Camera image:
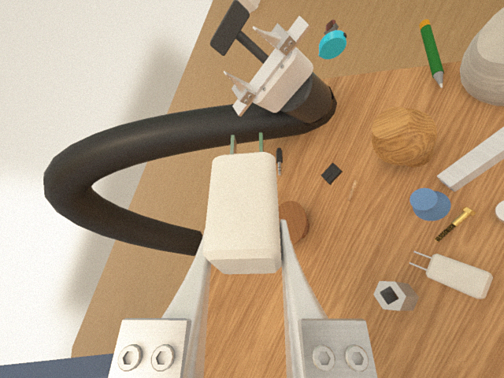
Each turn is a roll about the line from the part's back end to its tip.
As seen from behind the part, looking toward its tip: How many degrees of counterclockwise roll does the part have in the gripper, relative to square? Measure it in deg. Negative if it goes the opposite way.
7
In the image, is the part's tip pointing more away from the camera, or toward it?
Away
